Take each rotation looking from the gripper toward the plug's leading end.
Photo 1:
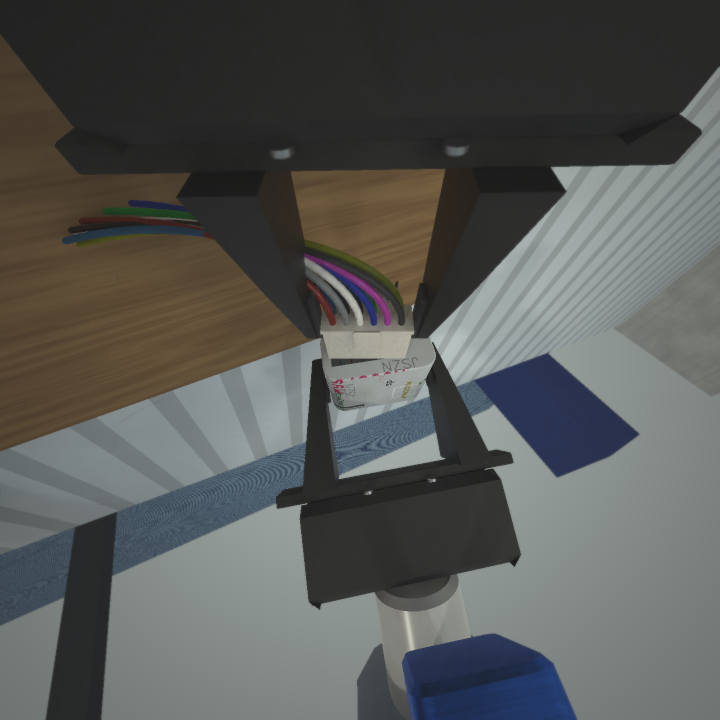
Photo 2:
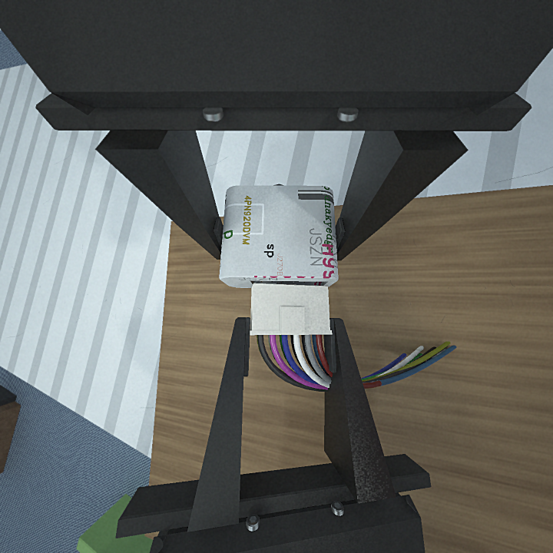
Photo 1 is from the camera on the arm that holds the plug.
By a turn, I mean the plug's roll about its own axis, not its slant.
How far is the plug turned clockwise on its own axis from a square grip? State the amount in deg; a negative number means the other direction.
0.0

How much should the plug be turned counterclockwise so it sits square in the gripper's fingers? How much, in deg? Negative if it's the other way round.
0.0
